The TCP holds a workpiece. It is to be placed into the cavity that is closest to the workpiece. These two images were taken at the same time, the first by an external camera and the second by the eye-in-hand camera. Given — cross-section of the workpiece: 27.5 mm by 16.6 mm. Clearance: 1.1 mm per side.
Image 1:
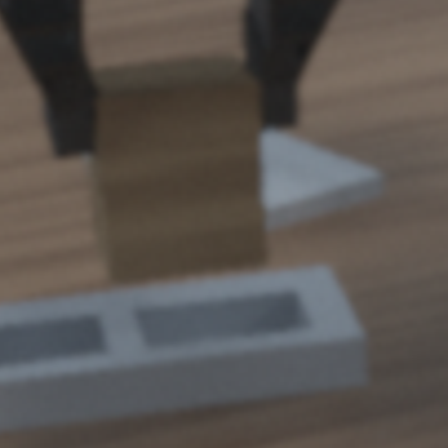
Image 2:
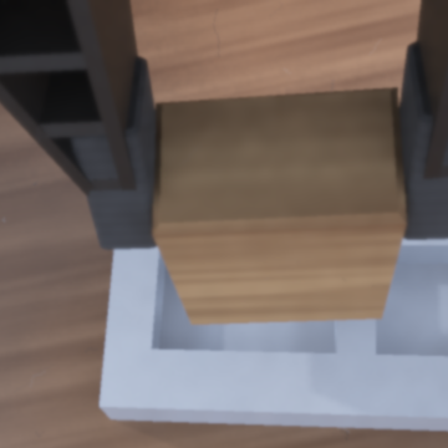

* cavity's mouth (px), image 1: (222, 318)
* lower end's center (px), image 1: (181, 261)
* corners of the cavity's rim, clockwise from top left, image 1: (133, 309), (296, 289), (314, 328), (146, 349)
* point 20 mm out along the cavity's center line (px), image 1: (214, 212)
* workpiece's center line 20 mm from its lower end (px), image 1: (173, 151)
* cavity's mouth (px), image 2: (245, 296)
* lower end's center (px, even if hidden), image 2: (284, 270)
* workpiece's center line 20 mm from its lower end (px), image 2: (279, 211)
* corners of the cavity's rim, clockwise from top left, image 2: (159, 242), (337, 244), (336, 353), (151, 349)
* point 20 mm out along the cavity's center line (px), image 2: (237, 244)
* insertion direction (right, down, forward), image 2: [0.10, 0.29, 0.95]
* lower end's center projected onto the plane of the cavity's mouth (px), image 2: (285, 298)
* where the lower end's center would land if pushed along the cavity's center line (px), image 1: (186, 322)
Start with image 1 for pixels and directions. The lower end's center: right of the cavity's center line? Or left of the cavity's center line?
left
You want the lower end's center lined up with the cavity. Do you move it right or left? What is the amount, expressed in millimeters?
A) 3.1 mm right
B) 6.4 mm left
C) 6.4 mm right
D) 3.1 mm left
C
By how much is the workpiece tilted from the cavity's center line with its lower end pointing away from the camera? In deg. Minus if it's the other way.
-1.4
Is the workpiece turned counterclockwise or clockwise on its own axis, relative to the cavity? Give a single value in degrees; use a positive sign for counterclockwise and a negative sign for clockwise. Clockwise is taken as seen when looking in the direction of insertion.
2.8
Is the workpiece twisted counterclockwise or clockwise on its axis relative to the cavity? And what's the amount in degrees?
counterclockwise, 2.8 degrees
